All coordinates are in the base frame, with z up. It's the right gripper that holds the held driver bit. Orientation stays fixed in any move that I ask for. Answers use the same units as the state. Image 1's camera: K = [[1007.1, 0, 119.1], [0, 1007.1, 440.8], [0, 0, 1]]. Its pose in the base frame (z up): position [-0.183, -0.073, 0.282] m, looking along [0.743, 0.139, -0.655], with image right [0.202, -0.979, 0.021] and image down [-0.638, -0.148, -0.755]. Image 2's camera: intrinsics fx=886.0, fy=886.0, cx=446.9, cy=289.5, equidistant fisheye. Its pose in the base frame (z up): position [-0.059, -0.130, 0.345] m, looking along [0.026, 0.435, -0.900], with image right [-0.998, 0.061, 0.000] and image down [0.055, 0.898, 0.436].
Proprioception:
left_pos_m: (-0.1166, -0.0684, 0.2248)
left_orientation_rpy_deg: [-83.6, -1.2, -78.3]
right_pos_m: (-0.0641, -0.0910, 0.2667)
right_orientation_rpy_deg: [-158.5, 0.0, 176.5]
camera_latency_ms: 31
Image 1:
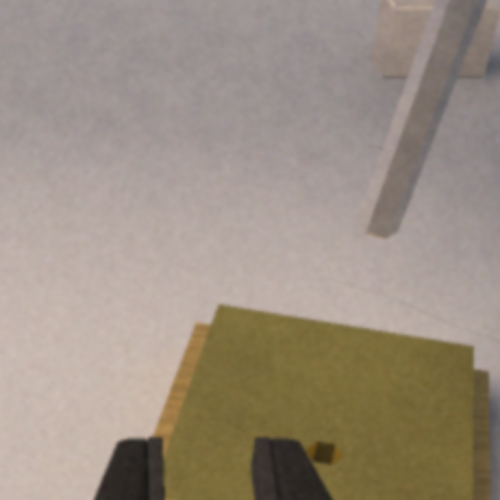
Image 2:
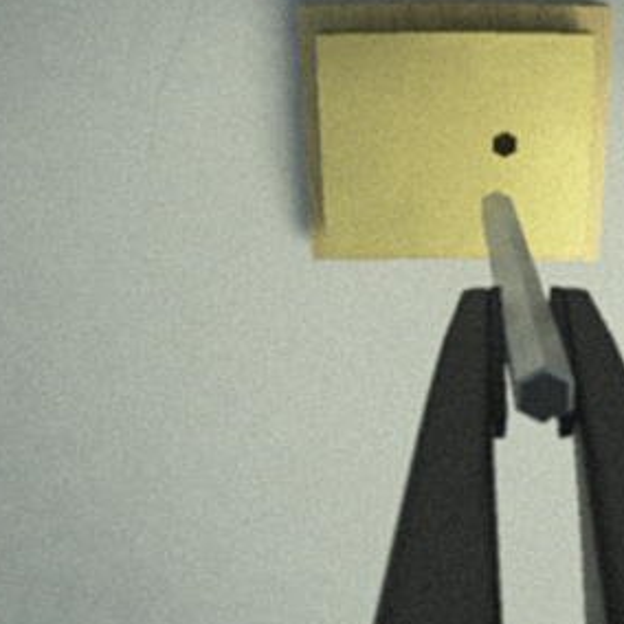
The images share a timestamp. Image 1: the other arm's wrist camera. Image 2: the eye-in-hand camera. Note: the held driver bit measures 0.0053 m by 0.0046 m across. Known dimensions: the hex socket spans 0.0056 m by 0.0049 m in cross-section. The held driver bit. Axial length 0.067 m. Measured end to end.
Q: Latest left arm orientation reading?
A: [-83.6, -1.2, -78.3]
